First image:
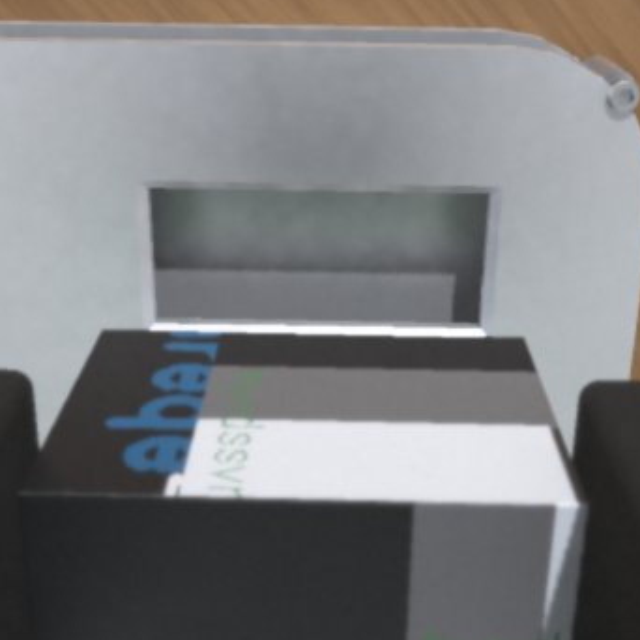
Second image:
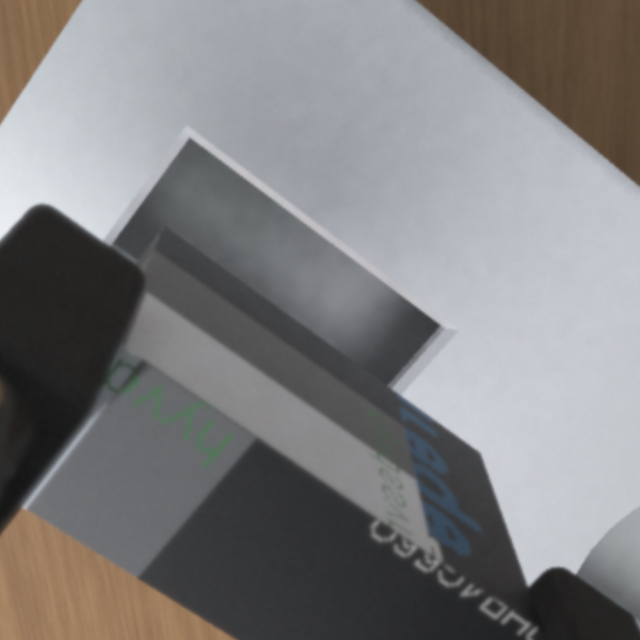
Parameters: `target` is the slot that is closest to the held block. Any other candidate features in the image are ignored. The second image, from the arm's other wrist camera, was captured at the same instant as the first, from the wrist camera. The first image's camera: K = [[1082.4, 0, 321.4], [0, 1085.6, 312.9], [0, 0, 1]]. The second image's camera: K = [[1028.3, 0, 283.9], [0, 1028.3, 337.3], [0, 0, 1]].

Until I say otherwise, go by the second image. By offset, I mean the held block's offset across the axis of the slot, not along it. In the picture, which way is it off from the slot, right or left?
right

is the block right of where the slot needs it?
yes

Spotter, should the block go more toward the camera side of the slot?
No
